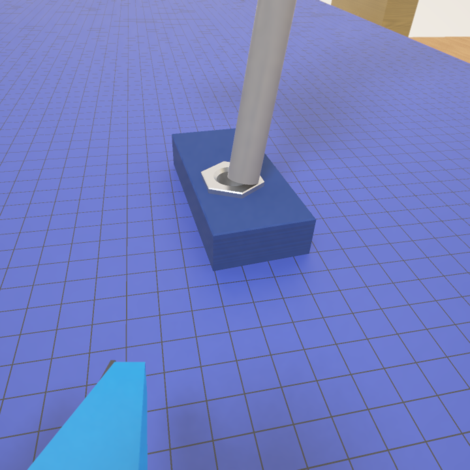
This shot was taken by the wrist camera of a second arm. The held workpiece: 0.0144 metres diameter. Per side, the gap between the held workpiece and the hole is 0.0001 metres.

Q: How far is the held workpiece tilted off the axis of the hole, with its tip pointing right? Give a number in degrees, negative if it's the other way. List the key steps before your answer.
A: Tip at (243, 178)
50 mm back along its center line: (265, 59)
If it were straight, that would be at (249, 62)
The difference has a component of 17.0 px right
At about 2.59 px/mm, that's 17.0 / 2.59 = 6.6 mm
Its top leans asin(6.6 / 50) = 8° that way, so its tip points left
Final answer: -8
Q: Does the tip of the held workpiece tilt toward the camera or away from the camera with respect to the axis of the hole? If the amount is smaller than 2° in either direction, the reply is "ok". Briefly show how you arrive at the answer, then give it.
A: If it were straight, the held workpiece would be seen about 60° from end-on
It's seen about 73° from end-on
Its top leans 73 - 60 = 13° away from the camera, so its tip points toward the camera
Final answer: Toward
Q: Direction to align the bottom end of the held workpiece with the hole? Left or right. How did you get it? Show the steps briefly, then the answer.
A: Tip at (243, 178), hole at (232, 176)
Gap along the axis ≈ 1.9 mm
Pushed straight in, it lands at (242, 182)
Its miss has a component of 10.8 px right
Scale that way ≈ 2.16 px/mm
Offset = 10.8 / 2.16 = 5.0 mm
Final answer: Left
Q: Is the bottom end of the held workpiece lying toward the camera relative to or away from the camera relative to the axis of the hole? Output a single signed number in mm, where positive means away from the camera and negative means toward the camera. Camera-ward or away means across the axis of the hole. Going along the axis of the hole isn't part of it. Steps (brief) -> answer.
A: Tip at (243, 178), hole at (232, 176)
Gap along the axis ≈ 1.9 mm
Pushed straight in, it lands at (242, 182)
Its miss has a component of 6.1 px toward the camera
Scale that way ≈ 1.11 px/mm
Offset = 6.1 / 1.11 = 5.5 mm
Final answer: -5.5
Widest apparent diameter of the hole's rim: 31 px
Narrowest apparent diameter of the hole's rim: 16 px
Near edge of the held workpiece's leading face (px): (243, 184)
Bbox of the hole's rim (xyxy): [216, 168, 247, 184]
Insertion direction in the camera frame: [-0.04, 0.78, 0.63]
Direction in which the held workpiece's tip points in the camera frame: [-0.17, 0.88, 0.43]
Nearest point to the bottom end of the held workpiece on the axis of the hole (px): (232, 172)
